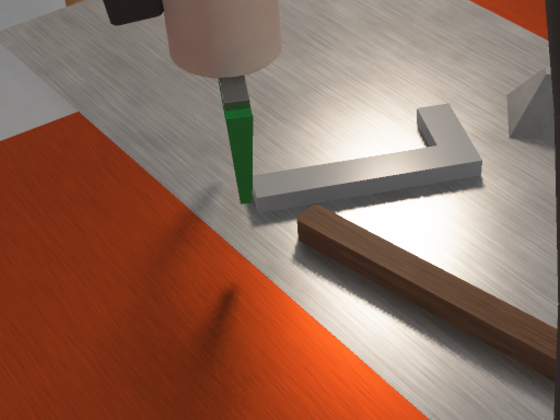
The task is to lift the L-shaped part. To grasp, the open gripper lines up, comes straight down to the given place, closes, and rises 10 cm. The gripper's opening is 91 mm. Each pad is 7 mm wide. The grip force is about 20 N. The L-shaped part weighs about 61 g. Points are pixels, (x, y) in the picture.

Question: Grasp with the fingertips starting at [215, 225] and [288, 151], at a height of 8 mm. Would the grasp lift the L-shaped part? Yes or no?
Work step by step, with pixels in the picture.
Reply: Way in: clear.
The fingers overlap it by 5 mm from their tips.
They only catch its edge, so the first finger pushes it aside.
Answer: No
